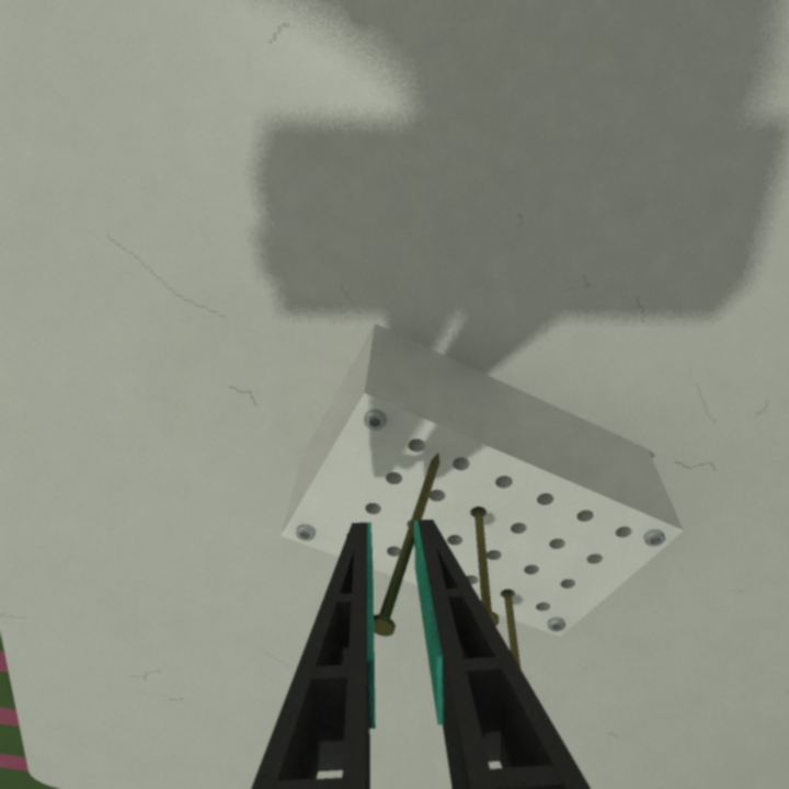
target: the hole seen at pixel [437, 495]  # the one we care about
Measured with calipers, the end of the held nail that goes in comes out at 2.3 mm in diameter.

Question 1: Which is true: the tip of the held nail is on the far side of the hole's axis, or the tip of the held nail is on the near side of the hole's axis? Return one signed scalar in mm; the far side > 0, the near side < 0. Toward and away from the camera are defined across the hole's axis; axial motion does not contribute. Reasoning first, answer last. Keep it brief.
Tip at (438, 453), hole at (437, 495)
Gap along the axis ≈ 0.2 mm
Pushed straight in, it lands at (438, 452)
Its miss has a component of 42.8 px to the near side
Scale that way ≈ 2.9 px/mm
Offset = 42.8 / 2.9 = 14.8 mm
=> -14.8
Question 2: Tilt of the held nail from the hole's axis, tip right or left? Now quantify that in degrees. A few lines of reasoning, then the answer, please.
Tip at (438, 453)
50 mm back along its center line: (382, 624)
If it were straight, that would be at (440, 632)
The difference has a component of 59.0 px left
At about 5.44 px/mm, that's 59.0 / 5.44 = 10.8 mm
Its tail end leans asin(10.8 / 50) = 12° that way, so its tip points right
=> 12° right
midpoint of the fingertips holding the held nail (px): (393, 545)
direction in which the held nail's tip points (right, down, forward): [0.26, -0.56, 0.79]
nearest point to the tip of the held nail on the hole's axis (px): (437, 496)
